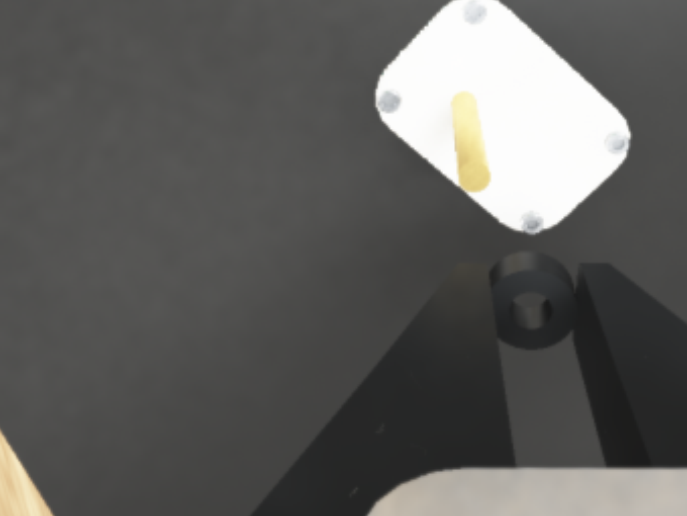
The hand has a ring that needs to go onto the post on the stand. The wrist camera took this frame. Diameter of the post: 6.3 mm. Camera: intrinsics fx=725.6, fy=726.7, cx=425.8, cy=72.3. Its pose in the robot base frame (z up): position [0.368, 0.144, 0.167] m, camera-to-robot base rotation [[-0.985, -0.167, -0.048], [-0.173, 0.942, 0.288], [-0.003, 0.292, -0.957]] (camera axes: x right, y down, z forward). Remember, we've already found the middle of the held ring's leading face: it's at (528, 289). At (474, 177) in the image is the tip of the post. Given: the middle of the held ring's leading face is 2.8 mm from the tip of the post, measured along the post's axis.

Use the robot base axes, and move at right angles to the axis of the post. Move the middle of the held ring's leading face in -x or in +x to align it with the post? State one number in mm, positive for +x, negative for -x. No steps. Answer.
+14.2
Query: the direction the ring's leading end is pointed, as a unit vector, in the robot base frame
[-0.07, -0.02, -1.00]
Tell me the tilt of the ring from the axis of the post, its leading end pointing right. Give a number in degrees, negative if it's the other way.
+4.1
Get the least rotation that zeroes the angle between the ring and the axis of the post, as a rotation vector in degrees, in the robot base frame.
[1, -4, 0]
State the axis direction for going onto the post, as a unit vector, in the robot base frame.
[0.00, 0.00, -1.00]
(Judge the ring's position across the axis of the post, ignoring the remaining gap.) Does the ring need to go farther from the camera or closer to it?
Closer to the camera, by 23.5 mm.
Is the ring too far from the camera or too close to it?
Too far from the camera, by 23.5 mm.
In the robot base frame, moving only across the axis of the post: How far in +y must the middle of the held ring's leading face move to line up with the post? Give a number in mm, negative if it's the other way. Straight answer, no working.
-19.7
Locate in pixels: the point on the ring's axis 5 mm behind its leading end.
(530, 305)
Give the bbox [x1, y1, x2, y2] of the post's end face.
[457, 162, 491, 192]
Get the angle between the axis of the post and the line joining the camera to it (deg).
25.4
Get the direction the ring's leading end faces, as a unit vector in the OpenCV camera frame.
[0.07, -0.30, 0.95]
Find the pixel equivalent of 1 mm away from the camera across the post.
5.0
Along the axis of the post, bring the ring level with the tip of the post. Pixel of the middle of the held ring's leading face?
(526, 281)
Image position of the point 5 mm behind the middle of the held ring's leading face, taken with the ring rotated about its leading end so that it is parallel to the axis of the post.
(532, 305)
